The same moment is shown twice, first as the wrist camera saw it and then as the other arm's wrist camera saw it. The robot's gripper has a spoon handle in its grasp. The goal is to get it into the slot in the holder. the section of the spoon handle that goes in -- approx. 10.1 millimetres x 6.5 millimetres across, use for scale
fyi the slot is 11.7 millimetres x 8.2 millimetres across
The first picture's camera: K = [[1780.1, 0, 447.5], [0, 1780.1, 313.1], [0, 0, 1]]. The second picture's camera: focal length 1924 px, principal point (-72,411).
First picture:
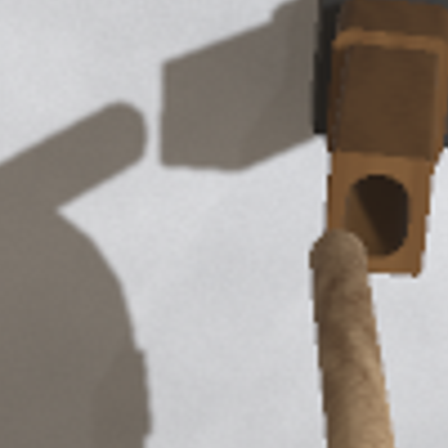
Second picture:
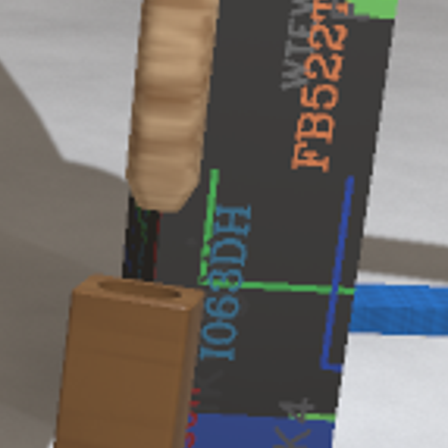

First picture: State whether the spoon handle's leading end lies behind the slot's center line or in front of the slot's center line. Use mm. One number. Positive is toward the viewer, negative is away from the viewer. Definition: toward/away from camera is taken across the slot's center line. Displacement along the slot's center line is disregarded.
0.4
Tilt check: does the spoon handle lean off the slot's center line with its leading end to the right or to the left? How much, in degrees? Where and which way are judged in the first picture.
Left, 7°
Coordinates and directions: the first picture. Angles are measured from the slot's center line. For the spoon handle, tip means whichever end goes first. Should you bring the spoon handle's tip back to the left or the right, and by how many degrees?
The right, 7°
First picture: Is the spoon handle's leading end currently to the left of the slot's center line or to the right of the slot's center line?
Left
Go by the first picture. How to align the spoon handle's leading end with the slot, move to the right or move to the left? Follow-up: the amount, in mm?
Right, 4.4 mm
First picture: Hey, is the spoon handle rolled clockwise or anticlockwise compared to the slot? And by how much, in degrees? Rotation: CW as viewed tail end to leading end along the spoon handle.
Anticlockwise, 6°
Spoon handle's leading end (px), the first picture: (335,251)
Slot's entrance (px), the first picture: (376,216)
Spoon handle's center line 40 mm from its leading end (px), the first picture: (360,444)
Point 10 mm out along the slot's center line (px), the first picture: (372,254)
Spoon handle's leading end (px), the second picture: (159,206)
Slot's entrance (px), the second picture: (139,289)
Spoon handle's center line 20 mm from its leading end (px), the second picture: (173,63)
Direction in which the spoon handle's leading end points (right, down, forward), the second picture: [-0.05, 0.92, 0.39]
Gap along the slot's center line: 11.0 mm
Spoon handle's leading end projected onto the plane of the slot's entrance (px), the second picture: (149,284)
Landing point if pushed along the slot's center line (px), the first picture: (341,209)
